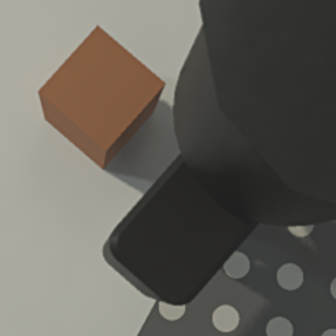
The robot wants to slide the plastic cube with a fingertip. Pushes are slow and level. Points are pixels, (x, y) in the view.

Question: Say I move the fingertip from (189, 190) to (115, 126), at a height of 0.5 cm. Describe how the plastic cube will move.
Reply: It slides along with almost no turn.
